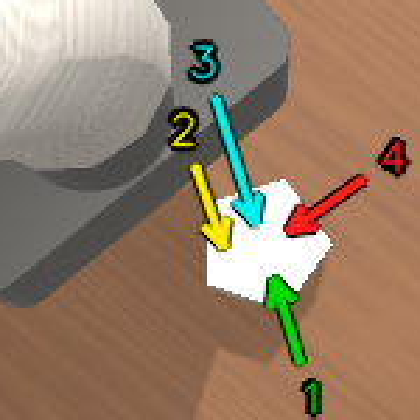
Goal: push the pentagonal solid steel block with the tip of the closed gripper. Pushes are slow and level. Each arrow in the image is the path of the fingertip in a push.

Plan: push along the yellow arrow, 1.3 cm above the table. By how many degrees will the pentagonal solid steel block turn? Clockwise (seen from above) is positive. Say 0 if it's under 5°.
-32
